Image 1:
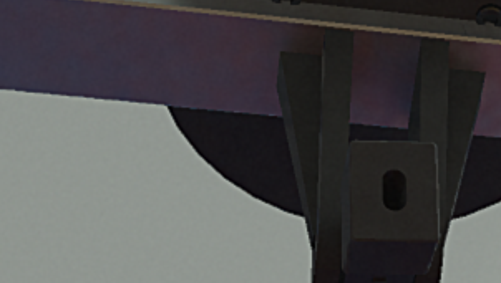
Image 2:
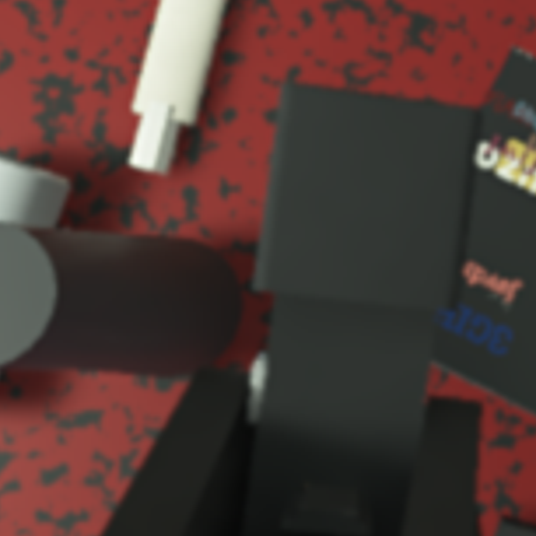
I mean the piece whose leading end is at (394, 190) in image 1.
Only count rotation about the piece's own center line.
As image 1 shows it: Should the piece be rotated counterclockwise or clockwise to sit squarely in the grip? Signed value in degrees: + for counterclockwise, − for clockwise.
-5

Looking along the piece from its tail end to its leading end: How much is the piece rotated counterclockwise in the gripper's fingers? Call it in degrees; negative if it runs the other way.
-5

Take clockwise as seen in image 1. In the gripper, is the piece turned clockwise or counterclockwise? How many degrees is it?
Counterclockwise, 5 degrees

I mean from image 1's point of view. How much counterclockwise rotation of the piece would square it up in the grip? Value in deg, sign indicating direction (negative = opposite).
-5
